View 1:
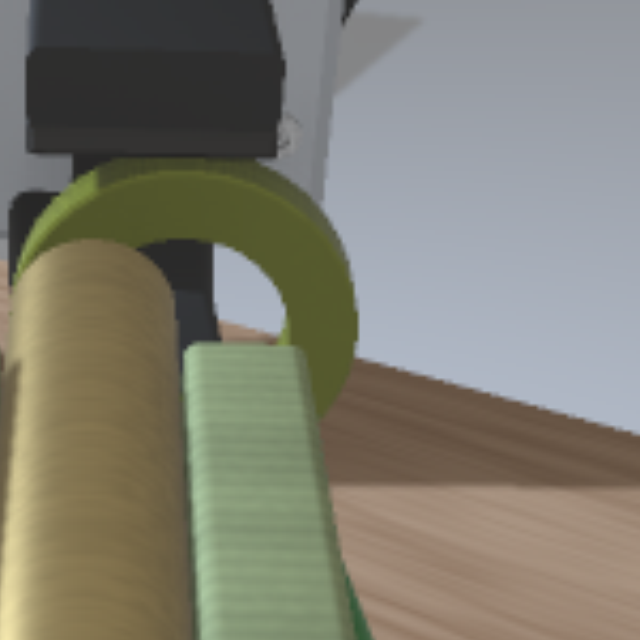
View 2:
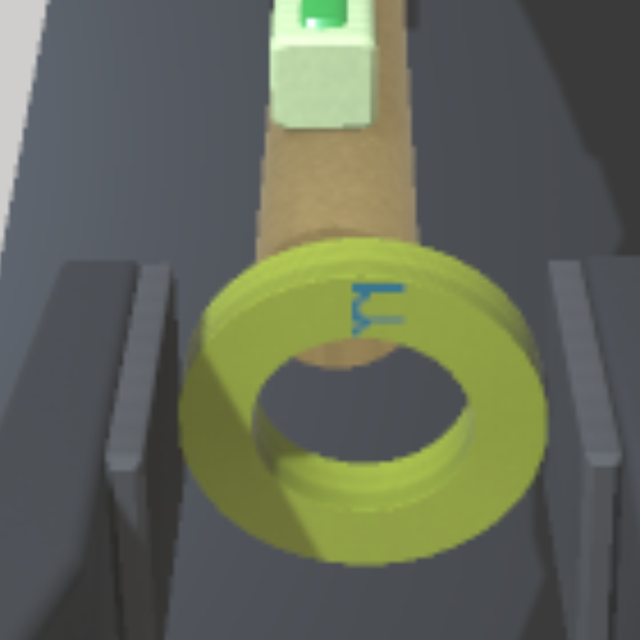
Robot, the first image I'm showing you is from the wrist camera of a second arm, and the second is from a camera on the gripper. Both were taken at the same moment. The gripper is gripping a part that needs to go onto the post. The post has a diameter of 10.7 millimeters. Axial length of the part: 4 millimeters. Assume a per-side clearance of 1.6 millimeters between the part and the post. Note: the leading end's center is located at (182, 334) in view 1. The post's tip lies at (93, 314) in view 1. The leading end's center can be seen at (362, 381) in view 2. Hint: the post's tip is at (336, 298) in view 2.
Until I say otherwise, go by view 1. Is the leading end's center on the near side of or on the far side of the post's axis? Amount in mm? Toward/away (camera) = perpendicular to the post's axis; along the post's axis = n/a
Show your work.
View 1: leading end at (182, 334), post at (93, 314)
View 2: leading end at (362, 381), post at (336, 298)
Let g be the gap along the axis, d the offset away from view 1's camera, and s the offset to the right in view 1
s ≈ 5.8 mm
In view 1 it looks -1.1 mm out along the axis: 0.46 g - 0.89 d + 0.05 s = -1.1
In view 2 it looks 5.0 mm out along the axis: 0.6 g + 0.02 d + 0.8 s = 5.0
Solving: g = 0.5 mm, d = 1.8 mm
So: far side, 1.8 mm
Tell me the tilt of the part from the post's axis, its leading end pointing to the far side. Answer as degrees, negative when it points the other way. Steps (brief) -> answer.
Leading end at (182, 334)
10 mm back along its center line: (184, 266)
If it were straight, that would be at (178, 267)
The difference has a component of 0.7 px to the near side
At about 12.92 px/mm, that's 0.7 / 12.92 = 0.1 mm
Its tail end leans asin(0.1 / 10) = 1° that way, so its leading end points to the far side
So: +1
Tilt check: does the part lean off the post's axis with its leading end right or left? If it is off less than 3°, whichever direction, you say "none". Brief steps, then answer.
Leading end at (182, 334)
10 mm back along its center line: (184, 266)
If it were straight, that would be at (178, 267)
The difference has a component of 5.8 px right
At about 14.28 px/mm, that's 5.8 / 14.28 = 0.4 mm
Its tail end leans asin(0.4 / 10) = 2° that way, so its leading end points left
So: none
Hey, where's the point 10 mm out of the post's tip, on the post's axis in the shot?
(95, 248)
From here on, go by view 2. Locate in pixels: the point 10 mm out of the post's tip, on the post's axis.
(335, 406)
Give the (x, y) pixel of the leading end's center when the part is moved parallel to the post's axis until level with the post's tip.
(362, 374)
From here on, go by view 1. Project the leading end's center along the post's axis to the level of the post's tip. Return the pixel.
(182, 339)
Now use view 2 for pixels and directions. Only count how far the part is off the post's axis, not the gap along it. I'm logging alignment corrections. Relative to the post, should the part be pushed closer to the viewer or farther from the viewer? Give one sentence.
It should be pushed closer to the viewer.
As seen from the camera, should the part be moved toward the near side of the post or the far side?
near
